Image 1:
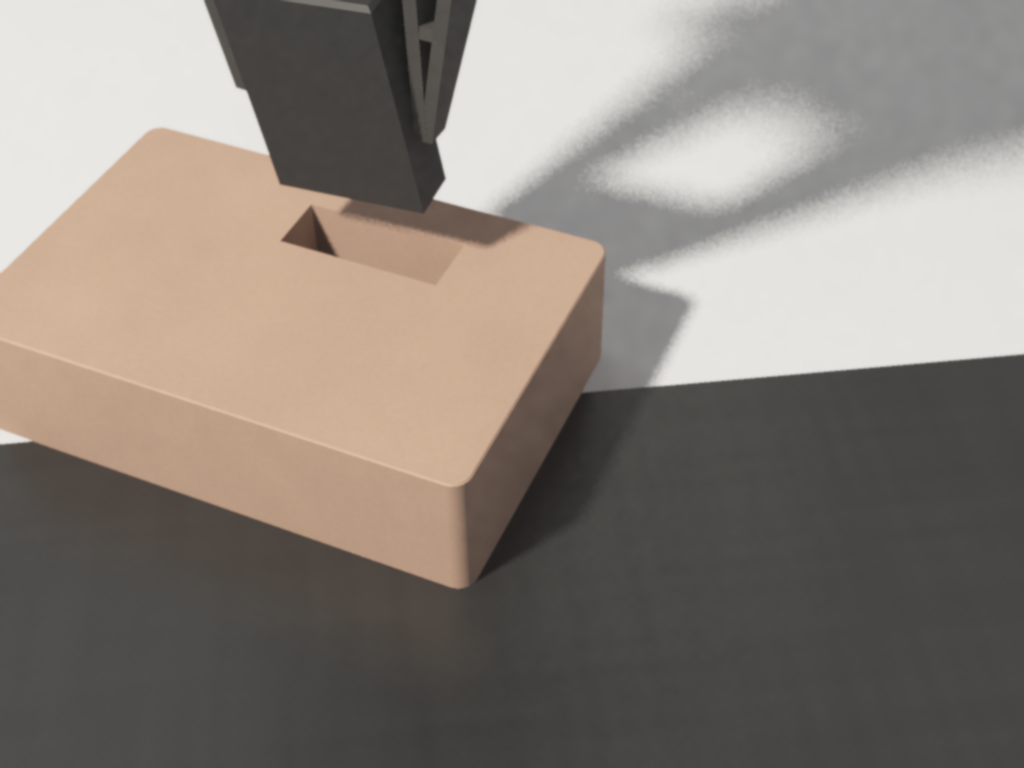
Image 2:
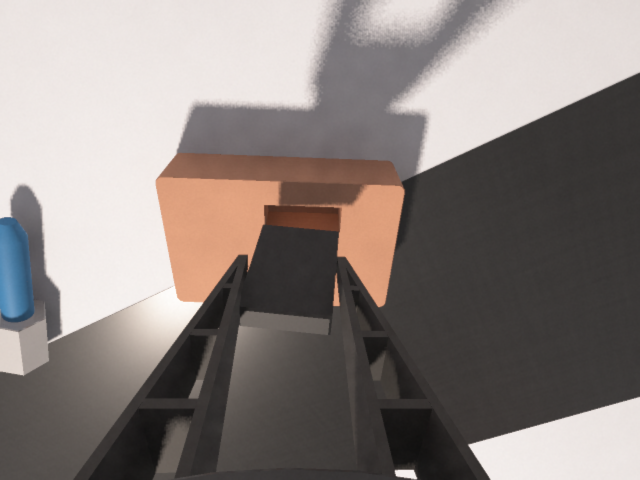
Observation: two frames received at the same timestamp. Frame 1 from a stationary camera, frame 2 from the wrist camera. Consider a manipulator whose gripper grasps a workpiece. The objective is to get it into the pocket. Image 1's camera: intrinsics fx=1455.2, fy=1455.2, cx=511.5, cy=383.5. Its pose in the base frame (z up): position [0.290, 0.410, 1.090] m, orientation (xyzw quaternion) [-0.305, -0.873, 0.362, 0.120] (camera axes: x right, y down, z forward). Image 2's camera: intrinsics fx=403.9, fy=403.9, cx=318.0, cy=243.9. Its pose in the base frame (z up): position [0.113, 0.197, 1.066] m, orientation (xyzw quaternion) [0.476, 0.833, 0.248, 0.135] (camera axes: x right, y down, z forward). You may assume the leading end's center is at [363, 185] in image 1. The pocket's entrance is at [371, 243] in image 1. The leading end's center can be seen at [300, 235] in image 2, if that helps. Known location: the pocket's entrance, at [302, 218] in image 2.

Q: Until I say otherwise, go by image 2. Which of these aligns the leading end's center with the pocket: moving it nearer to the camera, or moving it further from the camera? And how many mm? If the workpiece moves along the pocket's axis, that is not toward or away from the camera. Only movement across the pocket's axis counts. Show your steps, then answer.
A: Image 2: leading end at [300, 235], pocket at [302, 218]
Image 1: leading end at [363, 185], pocket at [371, 243]
Let g be the gap along the axis, d the offset away from image 2's camera, and s the offset to the right in image 2
s ≈ -0.4 mm
In image 2 it looks 6.5 mm out along the axis: 0.49 g + 0.87 d = 6.5
In image 1 it looks 10.2 mm out along the axis: 0.77 g - 0.54 d - 0.34 s = 10.2
Solving: g = 13.1 mm, d = 0.1 mm
Answer: 0.1 mm nearer
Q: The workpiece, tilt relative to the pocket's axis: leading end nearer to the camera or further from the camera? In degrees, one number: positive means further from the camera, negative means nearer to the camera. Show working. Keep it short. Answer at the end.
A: Leading end at [300, 235]
30 mm back along its center line: [289, 293]
If it were straight, that would be at [298, 285]
The difference has a component of 9.3 px further from the camera
At about 2.43 px/mm, that's 9.3 / 2.43 = 3.8 mm
Its tail end leans asin(3.8 / 30) = 7° that way, so its leading end points nearer to the camera
Answer: -7
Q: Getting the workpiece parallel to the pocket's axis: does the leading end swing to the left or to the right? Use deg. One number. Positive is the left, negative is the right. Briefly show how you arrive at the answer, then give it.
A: Leading end at [300, 235]
30 mm back along its center line: [289, 293]
If it were straight, that would be at [298, 285]
The difference has a component of 8.5 px to the left
At about 3.12 px/mm, that's 8.5 / 3.12 = 2.7 mm
Its tail end leans asin(2.7 / 30) = 5° that way, so its leading end points to the right
Answer: 5
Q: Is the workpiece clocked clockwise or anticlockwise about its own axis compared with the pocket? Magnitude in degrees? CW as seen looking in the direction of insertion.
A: 1 deg clockwise
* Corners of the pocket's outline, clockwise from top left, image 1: [311, 204], [463, 246], [435, 285], [279, 241]
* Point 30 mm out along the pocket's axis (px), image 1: [357, 103]
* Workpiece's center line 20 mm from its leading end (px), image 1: [335, 94]
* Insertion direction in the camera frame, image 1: [0.01, 0.70, 0.71]
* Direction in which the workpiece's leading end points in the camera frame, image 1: [0.15, 0.64, 0.75]
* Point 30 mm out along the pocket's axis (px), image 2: [300, 261]
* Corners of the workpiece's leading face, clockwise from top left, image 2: [265, 224], [337, 231], [335, 246], [266, 240]
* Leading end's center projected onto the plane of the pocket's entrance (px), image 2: [301, 219]
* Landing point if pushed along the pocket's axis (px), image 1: [369, 243]
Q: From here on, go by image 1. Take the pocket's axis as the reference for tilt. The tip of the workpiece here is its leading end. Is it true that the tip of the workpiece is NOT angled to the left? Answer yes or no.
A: yes
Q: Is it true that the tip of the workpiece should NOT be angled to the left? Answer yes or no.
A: no
